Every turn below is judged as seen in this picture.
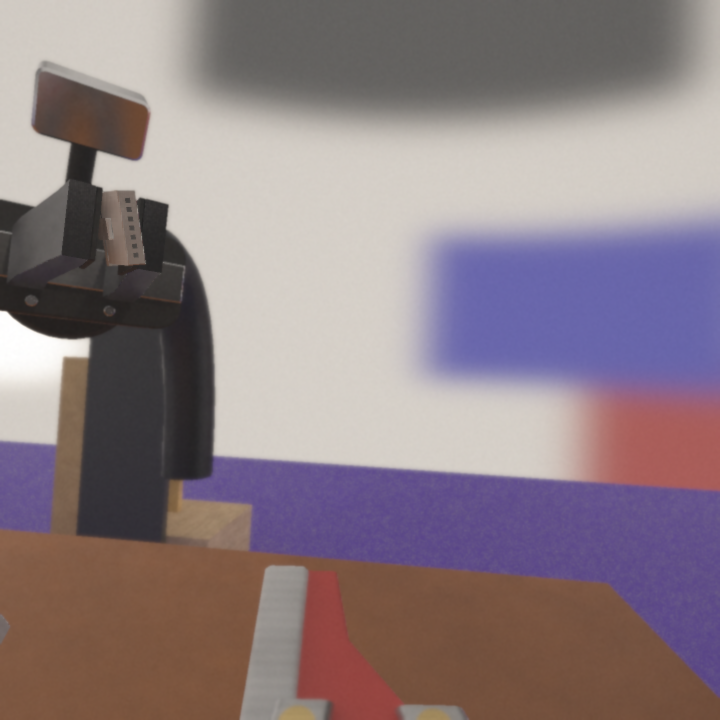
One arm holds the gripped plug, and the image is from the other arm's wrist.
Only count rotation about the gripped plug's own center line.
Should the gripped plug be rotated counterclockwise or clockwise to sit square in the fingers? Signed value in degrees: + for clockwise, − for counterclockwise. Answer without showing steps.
+16
